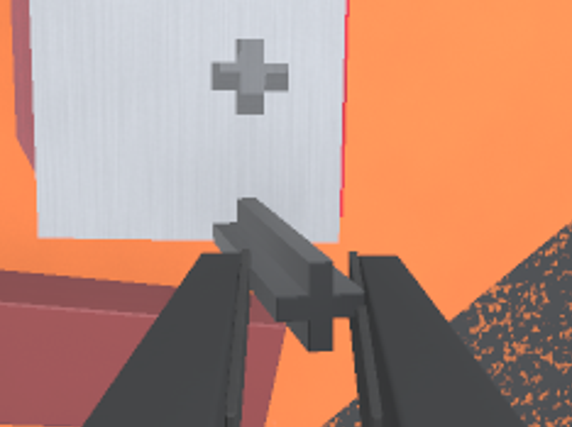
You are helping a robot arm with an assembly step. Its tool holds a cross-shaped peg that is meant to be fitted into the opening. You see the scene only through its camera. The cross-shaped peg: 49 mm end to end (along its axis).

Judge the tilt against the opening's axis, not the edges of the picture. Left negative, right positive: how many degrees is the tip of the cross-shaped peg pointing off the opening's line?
-13.0°

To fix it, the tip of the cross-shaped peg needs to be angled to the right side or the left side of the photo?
It needs to be angled to the right side.

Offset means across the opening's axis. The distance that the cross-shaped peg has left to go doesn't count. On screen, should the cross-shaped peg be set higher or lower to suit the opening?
higher

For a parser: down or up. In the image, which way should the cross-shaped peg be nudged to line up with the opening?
up

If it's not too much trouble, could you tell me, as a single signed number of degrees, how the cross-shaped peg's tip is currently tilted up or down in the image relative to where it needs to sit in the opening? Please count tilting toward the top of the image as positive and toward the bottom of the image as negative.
-5.5°

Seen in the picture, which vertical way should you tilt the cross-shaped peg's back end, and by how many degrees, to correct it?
Down, 5.5°

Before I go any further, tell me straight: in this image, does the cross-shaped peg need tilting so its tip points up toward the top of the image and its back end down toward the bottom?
Yes
